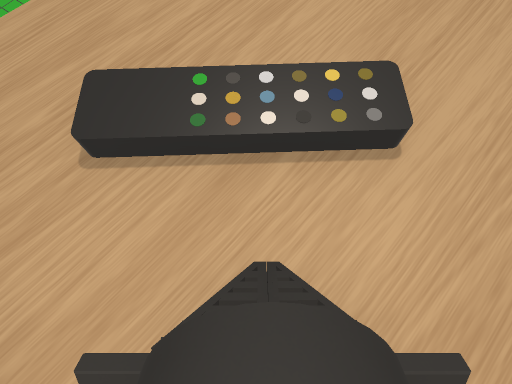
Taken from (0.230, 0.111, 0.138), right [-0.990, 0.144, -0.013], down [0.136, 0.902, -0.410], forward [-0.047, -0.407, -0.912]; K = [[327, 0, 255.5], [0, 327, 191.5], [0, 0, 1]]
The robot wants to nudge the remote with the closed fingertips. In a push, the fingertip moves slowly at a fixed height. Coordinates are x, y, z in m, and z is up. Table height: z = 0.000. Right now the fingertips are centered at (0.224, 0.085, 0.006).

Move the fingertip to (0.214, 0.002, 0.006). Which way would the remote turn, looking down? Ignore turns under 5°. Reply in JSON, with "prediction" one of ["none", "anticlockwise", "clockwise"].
{"prediction": "anticlockwise"}

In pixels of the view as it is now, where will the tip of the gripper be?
(259, 100)

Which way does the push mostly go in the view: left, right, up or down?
up

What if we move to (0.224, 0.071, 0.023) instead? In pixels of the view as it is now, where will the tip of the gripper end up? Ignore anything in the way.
(261, 218)
